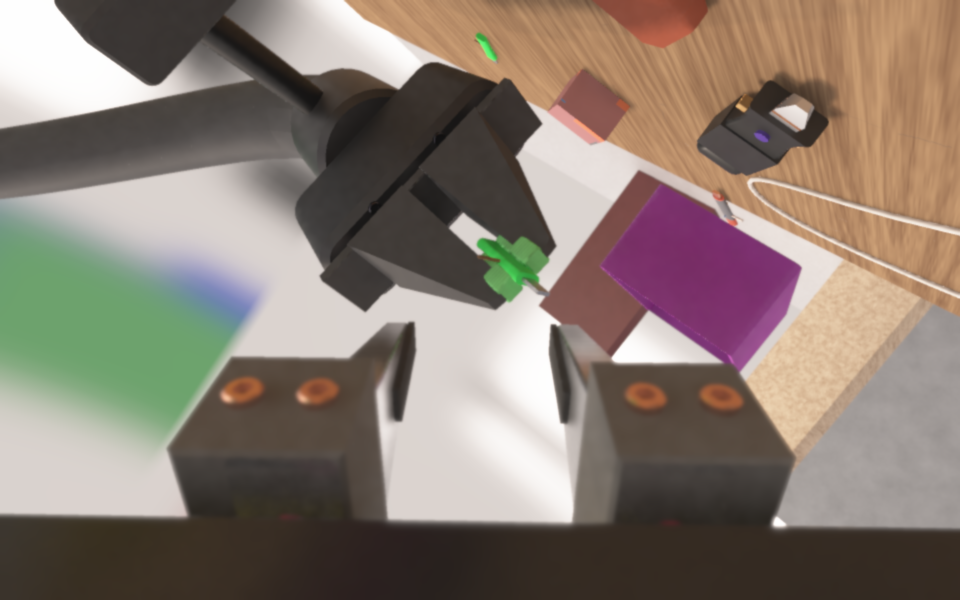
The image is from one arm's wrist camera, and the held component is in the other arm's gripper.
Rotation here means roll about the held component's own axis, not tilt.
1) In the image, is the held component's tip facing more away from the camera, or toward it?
Toward

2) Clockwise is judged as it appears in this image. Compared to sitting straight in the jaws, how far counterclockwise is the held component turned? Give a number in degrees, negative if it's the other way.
26
